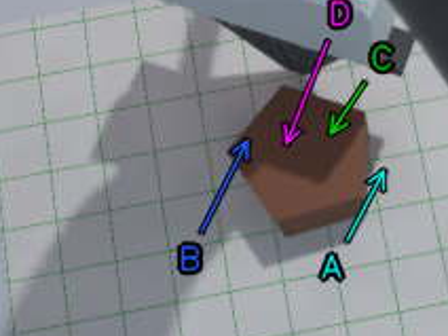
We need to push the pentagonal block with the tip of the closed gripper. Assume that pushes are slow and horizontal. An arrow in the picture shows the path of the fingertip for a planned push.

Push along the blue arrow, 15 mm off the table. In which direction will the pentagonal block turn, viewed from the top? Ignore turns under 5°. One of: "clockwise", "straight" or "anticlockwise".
clockwise
